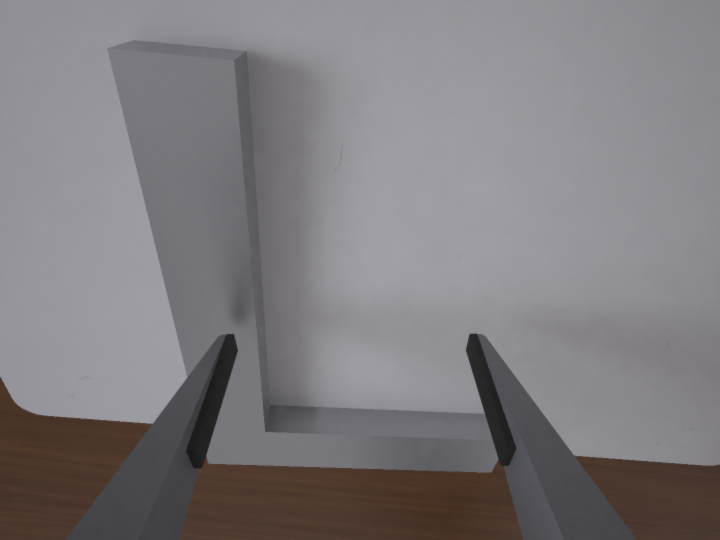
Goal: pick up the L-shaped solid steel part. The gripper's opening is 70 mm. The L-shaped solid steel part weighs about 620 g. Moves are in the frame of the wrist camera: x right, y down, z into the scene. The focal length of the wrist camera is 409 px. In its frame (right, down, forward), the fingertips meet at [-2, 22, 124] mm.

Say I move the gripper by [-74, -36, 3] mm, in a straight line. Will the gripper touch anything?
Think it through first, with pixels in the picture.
Path of the gripper's tip: [352, 341] to [115, 225]
Height above the table: 18 mm to -7 mm
After 19 mm, a finger hits the L-shaped solid steel part at [176, 321].
Answer: Yes
